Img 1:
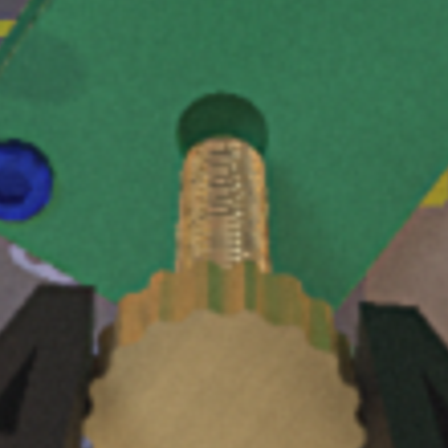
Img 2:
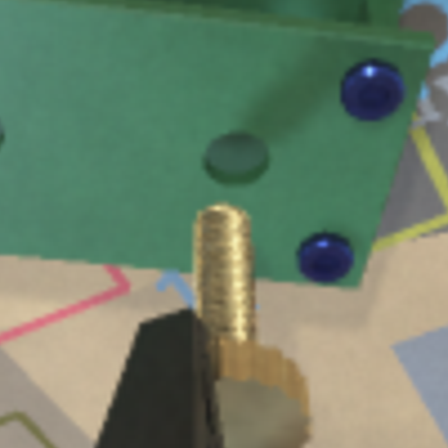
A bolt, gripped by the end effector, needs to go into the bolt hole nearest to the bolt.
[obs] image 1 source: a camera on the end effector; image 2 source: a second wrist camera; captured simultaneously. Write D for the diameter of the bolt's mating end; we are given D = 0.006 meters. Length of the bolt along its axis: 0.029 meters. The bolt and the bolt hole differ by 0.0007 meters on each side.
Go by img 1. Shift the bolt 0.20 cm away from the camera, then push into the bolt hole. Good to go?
Yes. It's already straight, so go ahead.
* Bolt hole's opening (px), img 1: (222,135)
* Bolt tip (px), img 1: (223,172)
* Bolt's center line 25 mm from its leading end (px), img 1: (223,386)
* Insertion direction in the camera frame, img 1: [0.04, -0.26, 0.96]
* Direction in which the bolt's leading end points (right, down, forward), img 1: [0.04, -0.26, 0.96]
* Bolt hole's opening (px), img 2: (236,160)
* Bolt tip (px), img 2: (222,224)
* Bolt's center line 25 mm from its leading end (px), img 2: (229,401)
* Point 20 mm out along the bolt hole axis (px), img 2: (243,282)
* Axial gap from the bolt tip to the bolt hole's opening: 1.02 cm
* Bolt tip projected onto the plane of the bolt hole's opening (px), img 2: (220,165)
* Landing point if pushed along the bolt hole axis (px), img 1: (223,112)
